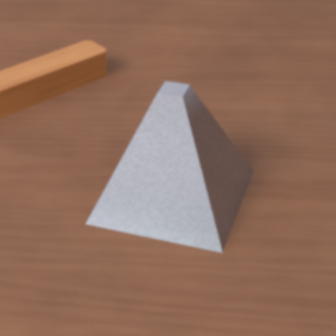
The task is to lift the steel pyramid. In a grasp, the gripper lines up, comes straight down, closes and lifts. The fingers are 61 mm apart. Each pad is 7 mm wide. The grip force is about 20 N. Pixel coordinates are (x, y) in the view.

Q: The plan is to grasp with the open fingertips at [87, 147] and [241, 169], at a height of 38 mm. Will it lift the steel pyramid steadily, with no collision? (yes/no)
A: no
